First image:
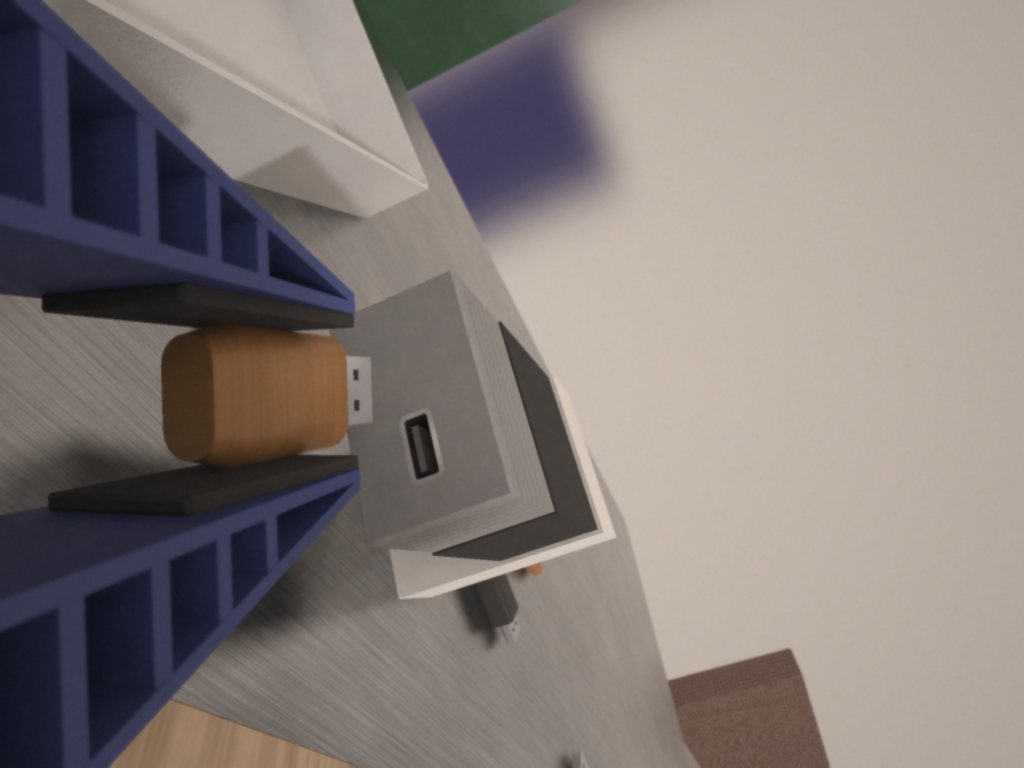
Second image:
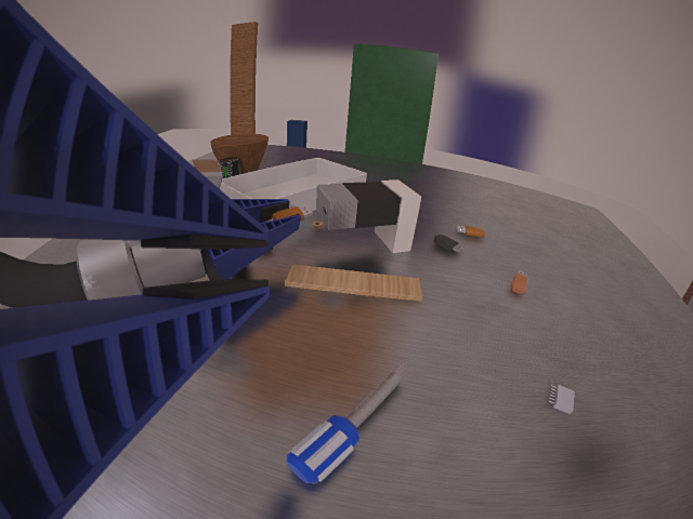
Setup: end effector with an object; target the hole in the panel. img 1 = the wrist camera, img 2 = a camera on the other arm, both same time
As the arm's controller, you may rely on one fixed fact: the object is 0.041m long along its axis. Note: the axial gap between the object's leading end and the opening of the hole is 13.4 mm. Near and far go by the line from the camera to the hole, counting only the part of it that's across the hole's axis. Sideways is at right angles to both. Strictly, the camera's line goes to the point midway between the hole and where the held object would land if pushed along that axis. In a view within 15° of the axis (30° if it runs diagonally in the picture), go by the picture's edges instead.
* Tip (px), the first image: (361, 389)
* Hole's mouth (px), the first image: (421, 446)
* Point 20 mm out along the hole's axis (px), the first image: (367, 422)
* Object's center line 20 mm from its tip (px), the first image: (295, 392)
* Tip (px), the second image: (310, 210)
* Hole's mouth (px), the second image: (324, 210)
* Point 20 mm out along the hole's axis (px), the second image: (306, 211)
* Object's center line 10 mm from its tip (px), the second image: (301, 212)
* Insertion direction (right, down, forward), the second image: [0.94, -0.12, 0.32]
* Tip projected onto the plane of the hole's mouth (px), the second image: (322, 209)
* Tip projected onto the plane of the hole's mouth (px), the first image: (396, 408)
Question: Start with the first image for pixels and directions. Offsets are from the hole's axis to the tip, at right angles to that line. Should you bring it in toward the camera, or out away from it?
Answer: In toward the camera
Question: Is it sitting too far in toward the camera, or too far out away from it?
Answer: Too far out away from it
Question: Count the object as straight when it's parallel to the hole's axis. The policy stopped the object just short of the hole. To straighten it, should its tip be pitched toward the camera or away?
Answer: Its tip should be pitched toward the camera.
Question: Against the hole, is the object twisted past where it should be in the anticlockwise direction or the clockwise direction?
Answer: clockwise
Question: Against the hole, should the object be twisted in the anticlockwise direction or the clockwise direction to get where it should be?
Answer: anticlockwise
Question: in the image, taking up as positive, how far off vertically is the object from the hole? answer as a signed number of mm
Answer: +5 mm
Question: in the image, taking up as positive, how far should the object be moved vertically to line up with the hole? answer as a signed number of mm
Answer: -5 mm
